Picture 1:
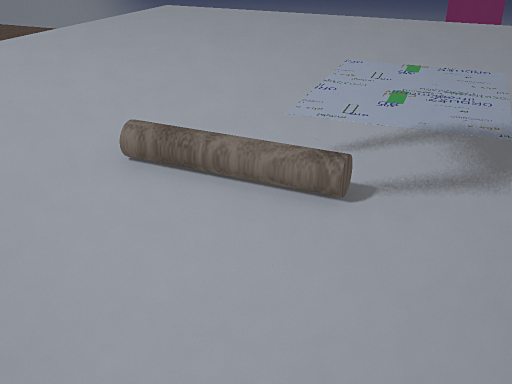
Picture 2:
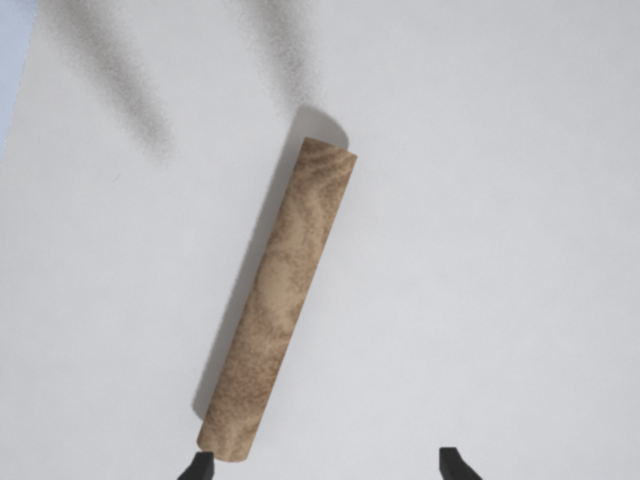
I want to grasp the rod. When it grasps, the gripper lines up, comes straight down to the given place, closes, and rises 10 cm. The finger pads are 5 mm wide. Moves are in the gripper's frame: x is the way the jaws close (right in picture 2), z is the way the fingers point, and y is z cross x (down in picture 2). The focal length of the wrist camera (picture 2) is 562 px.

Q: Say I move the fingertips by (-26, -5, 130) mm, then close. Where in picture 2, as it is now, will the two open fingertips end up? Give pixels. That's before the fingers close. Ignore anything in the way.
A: (212, 339) and (340, 336)

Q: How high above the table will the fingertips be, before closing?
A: 13 mm

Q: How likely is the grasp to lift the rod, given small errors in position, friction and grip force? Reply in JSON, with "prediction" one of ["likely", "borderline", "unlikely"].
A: {"prediction": "likely"}
